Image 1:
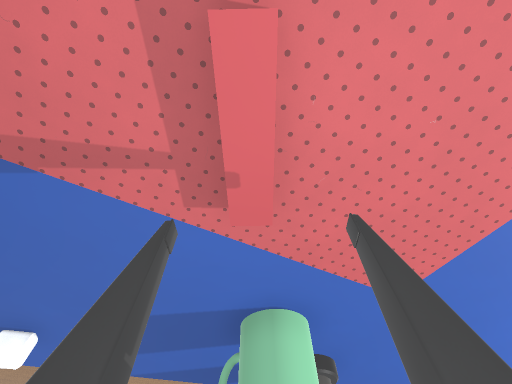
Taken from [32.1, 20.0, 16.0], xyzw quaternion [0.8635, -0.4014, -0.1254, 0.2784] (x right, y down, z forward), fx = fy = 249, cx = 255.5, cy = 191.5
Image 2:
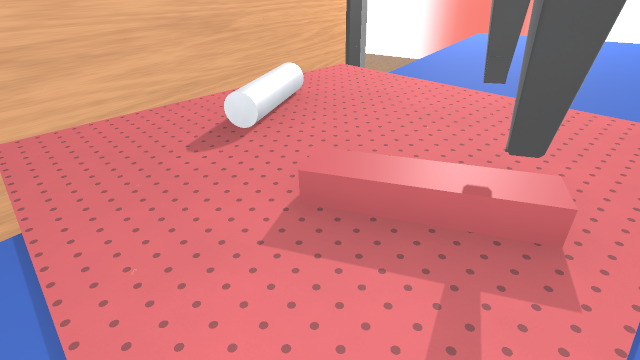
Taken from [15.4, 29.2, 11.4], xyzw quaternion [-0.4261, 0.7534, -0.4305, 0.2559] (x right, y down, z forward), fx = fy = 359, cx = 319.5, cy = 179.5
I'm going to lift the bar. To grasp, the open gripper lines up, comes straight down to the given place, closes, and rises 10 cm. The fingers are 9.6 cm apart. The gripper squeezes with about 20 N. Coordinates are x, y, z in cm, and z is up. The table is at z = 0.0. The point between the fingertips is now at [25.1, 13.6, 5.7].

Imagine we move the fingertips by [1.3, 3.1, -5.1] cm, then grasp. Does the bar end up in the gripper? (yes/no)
yes
